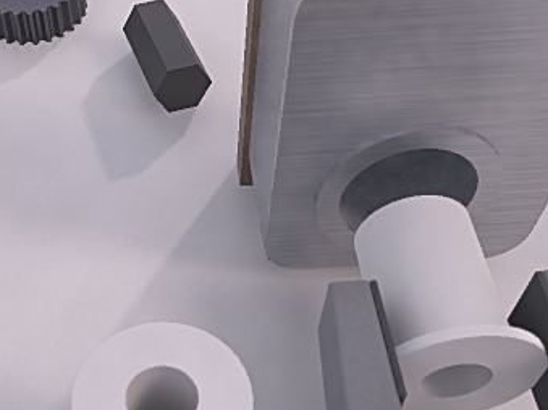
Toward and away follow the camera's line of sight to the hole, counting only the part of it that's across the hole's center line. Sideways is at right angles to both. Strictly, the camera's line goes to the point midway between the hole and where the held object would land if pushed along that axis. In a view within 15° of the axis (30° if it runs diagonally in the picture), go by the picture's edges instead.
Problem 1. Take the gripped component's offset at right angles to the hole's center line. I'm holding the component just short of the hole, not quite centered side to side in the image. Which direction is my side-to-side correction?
Rightward.
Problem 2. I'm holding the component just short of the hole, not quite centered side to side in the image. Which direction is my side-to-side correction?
Rightward.
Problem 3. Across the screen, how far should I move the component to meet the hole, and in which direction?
1 mm to the right
